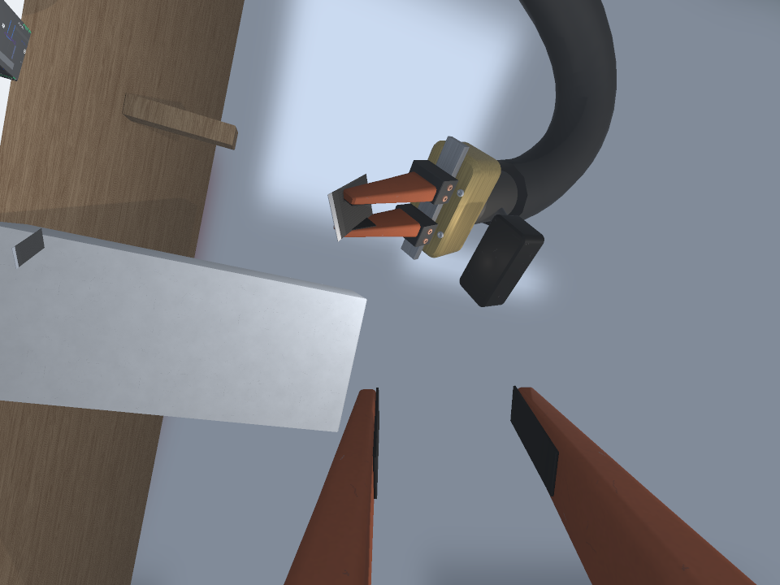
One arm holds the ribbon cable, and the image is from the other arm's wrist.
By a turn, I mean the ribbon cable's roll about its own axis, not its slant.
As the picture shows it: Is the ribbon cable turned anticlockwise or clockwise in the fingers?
anticlockwise
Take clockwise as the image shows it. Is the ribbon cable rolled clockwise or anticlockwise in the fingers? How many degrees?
anticlockwise, 29°
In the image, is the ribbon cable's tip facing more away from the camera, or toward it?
toward
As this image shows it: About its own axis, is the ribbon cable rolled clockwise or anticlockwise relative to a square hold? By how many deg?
anticlockwise, 29°
